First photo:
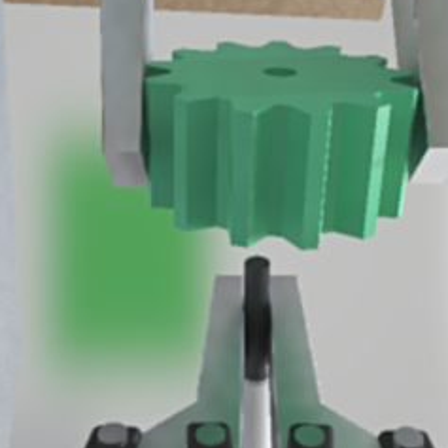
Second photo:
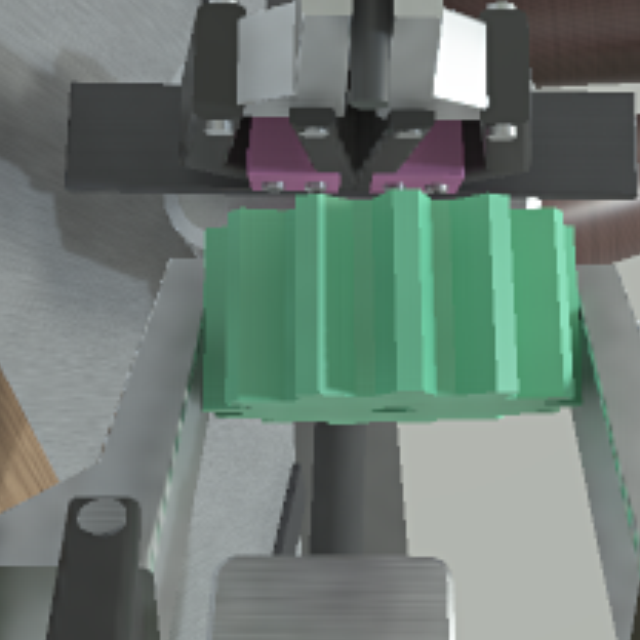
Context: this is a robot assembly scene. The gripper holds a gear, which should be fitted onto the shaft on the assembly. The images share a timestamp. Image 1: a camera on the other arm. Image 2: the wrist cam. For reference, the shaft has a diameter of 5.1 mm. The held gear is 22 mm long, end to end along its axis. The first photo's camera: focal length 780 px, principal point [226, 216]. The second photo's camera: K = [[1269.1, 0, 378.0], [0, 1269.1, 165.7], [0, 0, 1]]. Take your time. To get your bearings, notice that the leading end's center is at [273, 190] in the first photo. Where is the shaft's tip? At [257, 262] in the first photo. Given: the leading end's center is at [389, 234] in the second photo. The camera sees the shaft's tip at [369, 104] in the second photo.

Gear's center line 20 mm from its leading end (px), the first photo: [279, 82]
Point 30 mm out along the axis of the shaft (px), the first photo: [260, 117]
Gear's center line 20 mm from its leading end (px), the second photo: [392, 395]
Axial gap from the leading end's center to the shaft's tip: 16 mm
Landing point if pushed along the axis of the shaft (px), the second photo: [389, 107]
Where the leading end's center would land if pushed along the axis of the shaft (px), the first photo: [271, 267]
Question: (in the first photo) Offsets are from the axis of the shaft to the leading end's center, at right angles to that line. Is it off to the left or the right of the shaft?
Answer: right
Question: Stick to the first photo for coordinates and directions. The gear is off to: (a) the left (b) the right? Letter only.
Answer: b
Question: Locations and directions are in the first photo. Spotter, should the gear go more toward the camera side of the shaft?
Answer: No
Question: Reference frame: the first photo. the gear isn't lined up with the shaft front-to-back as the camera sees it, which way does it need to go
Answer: back, away from the camera
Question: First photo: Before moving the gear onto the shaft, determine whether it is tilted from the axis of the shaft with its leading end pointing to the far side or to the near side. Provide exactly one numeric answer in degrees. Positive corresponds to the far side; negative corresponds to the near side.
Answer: -4
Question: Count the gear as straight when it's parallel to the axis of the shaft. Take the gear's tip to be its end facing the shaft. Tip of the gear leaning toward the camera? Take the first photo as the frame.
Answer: Yes
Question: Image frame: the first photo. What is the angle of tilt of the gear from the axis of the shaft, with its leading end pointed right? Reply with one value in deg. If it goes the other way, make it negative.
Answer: -1
